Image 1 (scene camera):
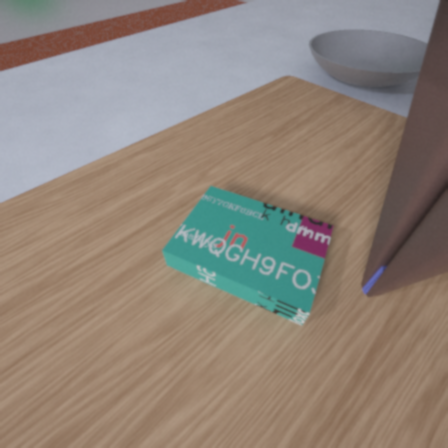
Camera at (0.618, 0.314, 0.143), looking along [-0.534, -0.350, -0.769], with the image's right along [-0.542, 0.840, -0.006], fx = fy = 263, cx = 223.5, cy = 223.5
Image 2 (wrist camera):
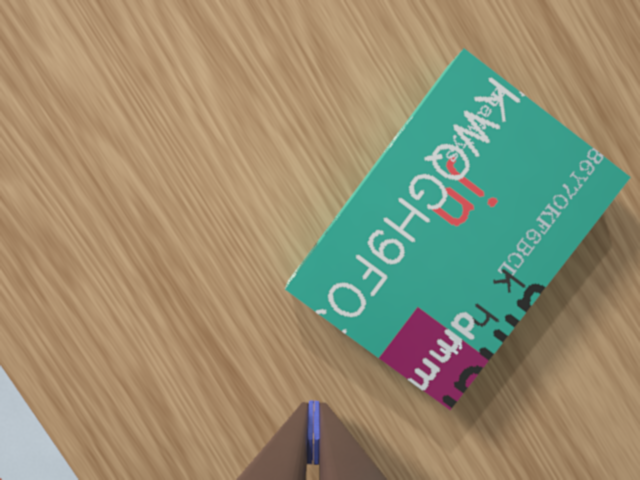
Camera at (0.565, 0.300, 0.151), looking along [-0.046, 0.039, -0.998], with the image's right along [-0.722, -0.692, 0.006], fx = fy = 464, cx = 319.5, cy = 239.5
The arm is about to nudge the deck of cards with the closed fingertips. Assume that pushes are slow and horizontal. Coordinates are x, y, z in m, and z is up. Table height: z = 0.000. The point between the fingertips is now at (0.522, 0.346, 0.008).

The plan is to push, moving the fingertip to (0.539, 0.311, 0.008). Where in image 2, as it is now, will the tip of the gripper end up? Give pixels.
(351, 296)

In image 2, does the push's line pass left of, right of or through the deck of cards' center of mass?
Left of it

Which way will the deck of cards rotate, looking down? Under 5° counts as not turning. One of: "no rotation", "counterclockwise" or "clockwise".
clockwise

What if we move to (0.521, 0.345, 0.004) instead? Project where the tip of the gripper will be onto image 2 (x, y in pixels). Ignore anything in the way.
(319, 405)

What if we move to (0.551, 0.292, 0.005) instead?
(364, 224)
